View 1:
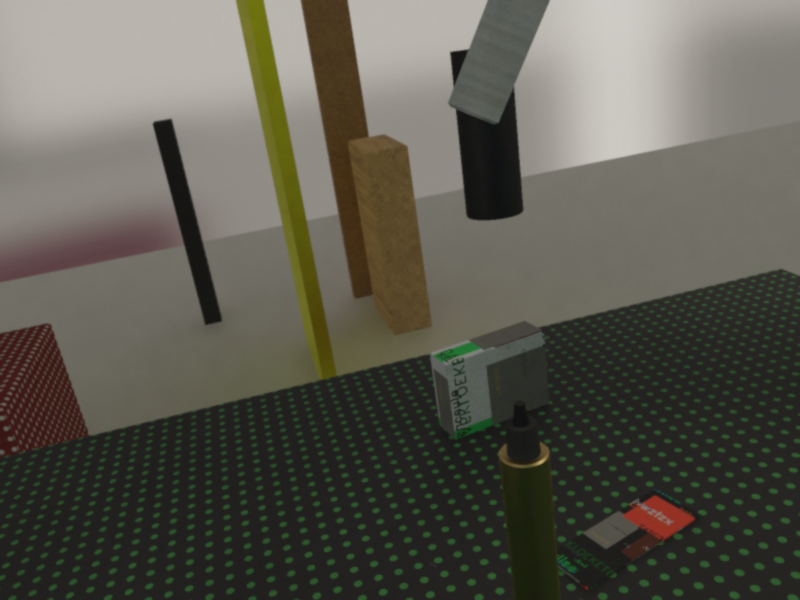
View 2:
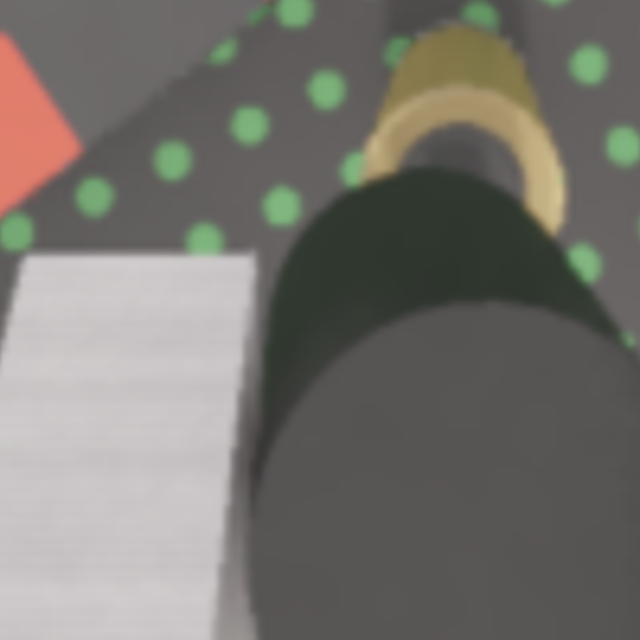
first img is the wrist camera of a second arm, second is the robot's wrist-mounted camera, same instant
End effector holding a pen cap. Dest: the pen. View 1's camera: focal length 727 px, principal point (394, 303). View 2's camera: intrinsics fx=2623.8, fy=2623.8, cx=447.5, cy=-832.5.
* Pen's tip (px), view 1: (519, 403)
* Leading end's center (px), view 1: (494, 213)
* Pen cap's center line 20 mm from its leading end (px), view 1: (488, 138)
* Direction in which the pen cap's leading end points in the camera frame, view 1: [0.13, 0.94, 0.31]
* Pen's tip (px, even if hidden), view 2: (459, 222)
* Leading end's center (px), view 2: (425, 336)
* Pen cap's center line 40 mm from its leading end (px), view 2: (480, 540)
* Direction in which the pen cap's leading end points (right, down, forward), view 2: [-0.05, 0.26, 0.96]
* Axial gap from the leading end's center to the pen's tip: 59 mm
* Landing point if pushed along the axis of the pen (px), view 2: (436, 195)
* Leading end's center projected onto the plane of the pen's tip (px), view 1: (513, 406)
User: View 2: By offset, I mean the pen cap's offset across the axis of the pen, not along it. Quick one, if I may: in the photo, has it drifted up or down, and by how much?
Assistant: Up, 2 mm
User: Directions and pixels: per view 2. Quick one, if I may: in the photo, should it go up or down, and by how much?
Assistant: Down, 2 mm
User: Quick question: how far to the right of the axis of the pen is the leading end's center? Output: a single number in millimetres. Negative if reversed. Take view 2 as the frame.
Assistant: -2
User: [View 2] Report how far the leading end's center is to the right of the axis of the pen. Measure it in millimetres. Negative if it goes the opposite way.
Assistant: -2
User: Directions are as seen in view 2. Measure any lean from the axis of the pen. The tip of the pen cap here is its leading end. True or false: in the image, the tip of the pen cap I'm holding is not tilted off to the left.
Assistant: False
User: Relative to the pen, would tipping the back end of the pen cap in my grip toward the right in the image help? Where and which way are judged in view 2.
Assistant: No
